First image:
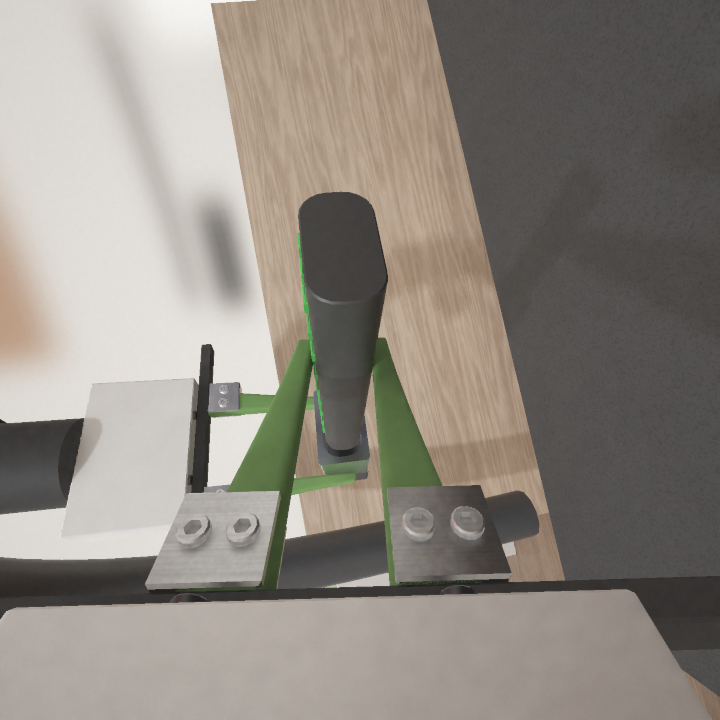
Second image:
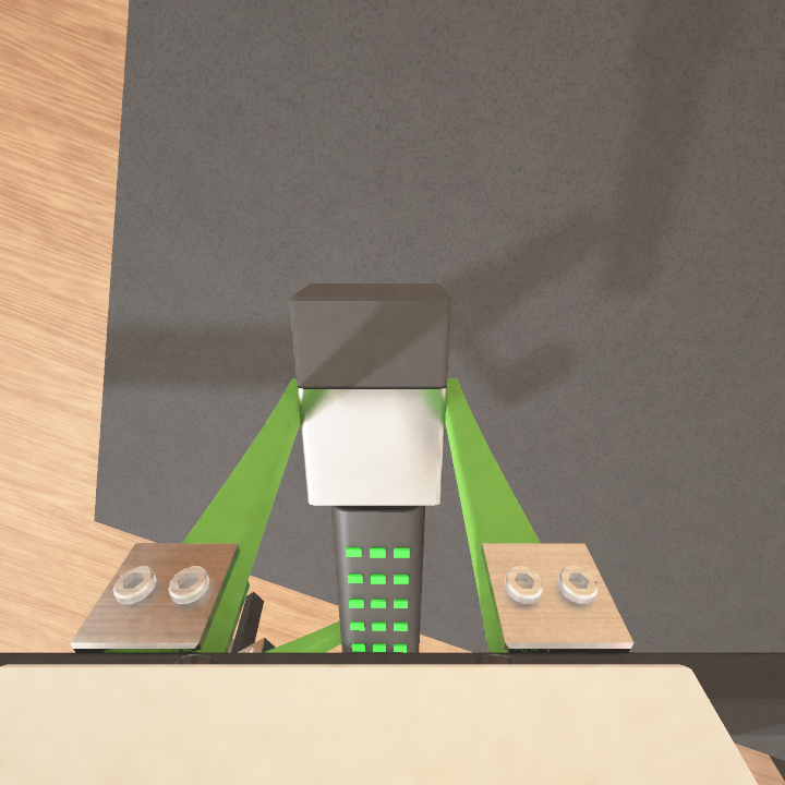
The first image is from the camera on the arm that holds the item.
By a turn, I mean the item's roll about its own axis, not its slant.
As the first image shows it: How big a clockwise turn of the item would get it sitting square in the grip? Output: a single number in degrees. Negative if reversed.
6.4
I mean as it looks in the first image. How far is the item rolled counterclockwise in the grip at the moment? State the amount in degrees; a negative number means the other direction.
6.4
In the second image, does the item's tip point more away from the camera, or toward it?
Toward
